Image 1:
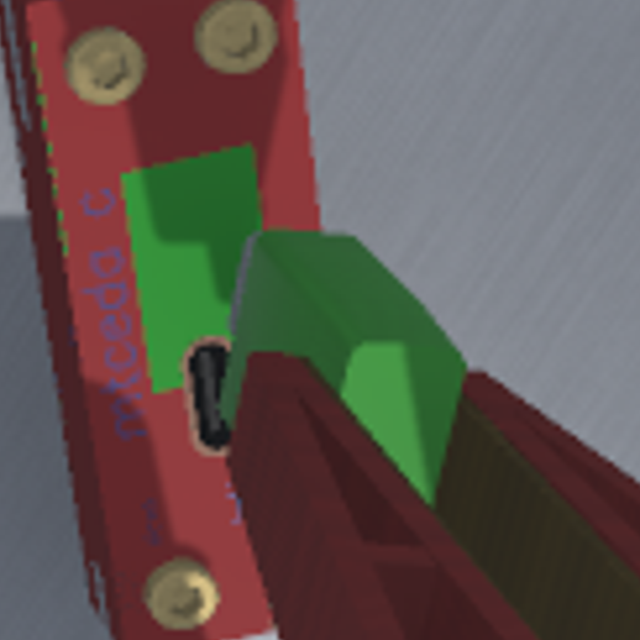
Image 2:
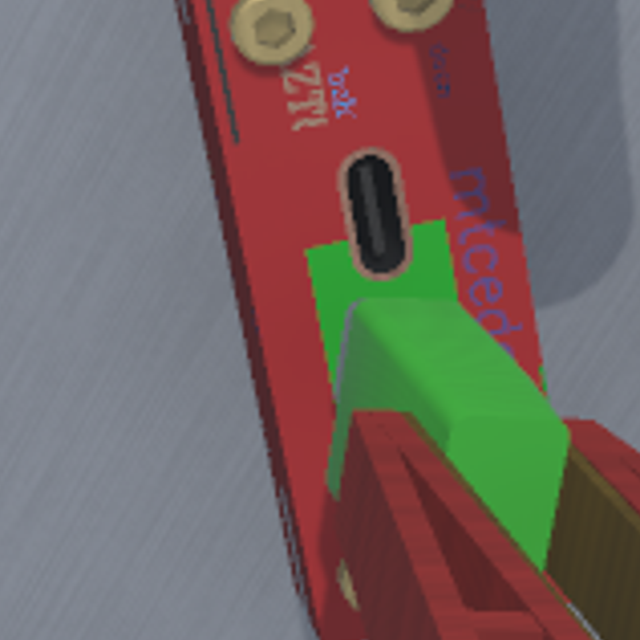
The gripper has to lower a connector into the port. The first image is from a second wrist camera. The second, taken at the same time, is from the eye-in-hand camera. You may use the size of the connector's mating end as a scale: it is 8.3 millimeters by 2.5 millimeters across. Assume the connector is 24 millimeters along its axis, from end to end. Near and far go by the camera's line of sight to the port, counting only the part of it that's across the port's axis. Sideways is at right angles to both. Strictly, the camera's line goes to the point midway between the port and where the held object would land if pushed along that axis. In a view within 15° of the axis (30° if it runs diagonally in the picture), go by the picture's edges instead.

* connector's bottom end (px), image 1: (252, 284)
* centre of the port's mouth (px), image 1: (214, 396)
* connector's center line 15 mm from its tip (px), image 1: (331, 379)
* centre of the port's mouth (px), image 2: (375, 214)
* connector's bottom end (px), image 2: (356, 351)
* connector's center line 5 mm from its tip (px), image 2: (381, 382)
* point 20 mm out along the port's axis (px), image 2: (468, 335)
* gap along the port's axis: 1.6 mm
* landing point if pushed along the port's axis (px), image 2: (350, 342)
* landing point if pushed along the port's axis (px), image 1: (243, 275)

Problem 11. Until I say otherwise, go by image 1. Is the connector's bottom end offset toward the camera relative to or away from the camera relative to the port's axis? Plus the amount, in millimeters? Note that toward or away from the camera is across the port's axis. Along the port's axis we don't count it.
6.2 mm toward

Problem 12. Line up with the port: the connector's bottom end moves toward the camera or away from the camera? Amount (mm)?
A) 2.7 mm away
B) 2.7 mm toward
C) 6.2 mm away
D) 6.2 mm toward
C

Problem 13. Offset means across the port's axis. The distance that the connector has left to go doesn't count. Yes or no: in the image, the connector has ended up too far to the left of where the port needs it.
No

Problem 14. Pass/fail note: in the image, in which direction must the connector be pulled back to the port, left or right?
Left

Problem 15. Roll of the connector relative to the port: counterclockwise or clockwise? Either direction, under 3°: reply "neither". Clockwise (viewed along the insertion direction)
clockwise

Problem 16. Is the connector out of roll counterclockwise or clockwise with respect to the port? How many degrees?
18° clockwise

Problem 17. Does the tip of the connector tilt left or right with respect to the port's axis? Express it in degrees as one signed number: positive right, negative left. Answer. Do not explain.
+3
